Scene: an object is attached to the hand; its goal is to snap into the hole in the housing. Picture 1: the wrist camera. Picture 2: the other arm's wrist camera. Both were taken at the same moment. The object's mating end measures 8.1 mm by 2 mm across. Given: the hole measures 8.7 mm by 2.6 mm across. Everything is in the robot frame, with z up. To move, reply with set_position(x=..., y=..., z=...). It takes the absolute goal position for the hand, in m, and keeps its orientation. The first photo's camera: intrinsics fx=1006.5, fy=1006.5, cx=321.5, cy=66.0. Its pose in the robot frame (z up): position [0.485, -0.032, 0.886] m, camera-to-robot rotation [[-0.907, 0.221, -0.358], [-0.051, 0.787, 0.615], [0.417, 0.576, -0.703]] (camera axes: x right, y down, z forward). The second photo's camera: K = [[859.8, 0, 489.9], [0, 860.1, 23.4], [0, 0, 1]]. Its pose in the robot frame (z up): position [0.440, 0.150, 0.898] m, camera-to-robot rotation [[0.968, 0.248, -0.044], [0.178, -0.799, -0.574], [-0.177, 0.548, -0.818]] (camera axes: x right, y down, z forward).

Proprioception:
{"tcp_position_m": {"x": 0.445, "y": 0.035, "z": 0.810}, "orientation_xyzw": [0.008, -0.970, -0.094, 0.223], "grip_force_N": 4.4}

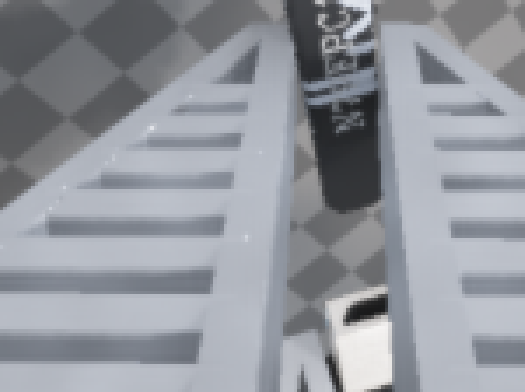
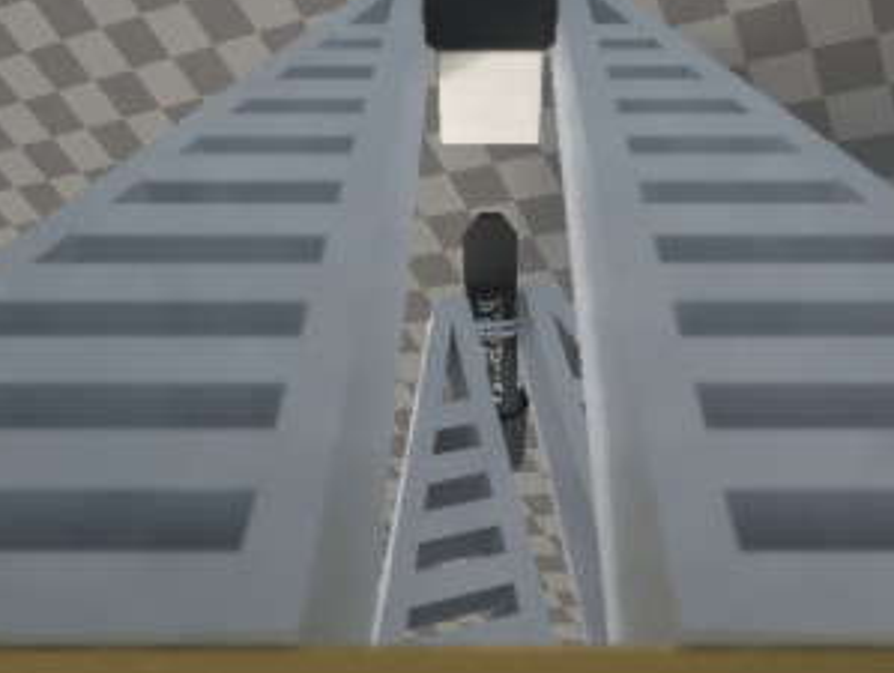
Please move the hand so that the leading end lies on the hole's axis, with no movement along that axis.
set_position(x=0.446, y=0.035, z=0.813)
